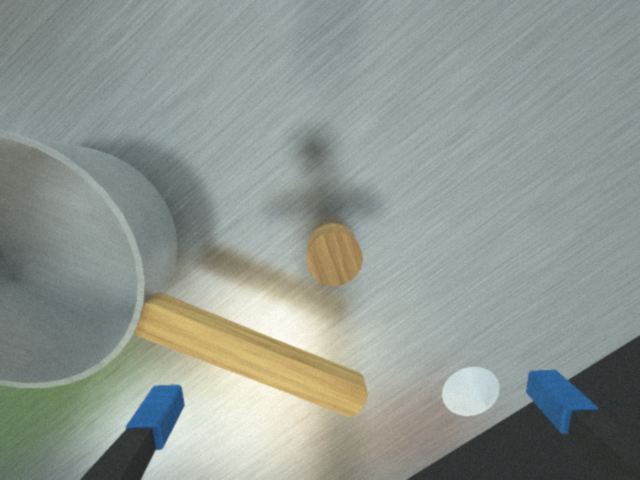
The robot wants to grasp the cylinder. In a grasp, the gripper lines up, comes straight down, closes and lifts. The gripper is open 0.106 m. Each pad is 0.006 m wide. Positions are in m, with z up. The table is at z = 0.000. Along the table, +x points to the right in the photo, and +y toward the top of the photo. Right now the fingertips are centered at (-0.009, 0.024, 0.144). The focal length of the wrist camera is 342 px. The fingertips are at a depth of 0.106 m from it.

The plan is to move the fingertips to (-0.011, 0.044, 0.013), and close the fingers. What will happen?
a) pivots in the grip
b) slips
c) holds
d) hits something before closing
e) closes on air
b

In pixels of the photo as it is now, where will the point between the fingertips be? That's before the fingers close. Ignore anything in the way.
(331, 230)
